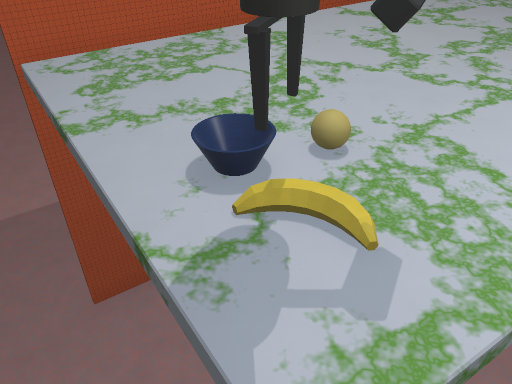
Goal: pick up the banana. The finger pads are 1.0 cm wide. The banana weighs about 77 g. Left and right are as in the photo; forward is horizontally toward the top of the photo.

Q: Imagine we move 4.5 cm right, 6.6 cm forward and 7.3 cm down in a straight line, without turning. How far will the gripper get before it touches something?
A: About 9.0 cm
